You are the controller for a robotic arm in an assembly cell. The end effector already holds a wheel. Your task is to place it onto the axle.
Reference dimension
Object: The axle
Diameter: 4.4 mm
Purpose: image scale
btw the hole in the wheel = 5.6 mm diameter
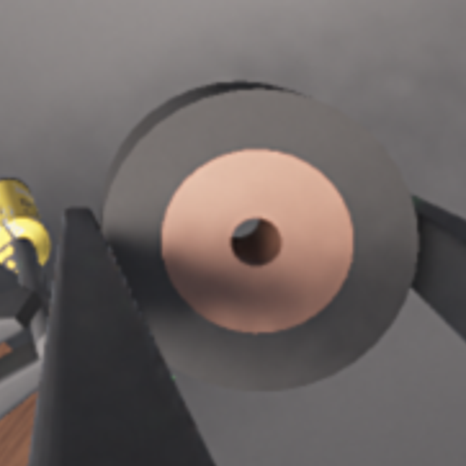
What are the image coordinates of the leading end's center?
(236, 215)
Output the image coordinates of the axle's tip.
(53, 348)
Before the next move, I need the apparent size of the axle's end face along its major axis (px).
33
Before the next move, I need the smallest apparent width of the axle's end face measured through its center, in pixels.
32
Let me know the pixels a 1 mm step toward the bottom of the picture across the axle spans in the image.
7.4
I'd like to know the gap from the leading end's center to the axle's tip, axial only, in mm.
3.5
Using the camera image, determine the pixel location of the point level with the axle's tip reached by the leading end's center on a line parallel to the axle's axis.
(230, 210)
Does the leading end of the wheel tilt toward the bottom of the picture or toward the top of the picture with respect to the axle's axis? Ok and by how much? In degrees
1° down
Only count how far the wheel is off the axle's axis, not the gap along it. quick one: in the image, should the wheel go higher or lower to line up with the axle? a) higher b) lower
b
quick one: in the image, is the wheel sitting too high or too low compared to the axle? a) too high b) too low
a
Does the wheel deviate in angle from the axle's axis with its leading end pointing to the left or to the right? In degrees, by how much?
7° right
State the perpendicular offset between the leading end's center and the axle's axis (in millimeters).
29.3
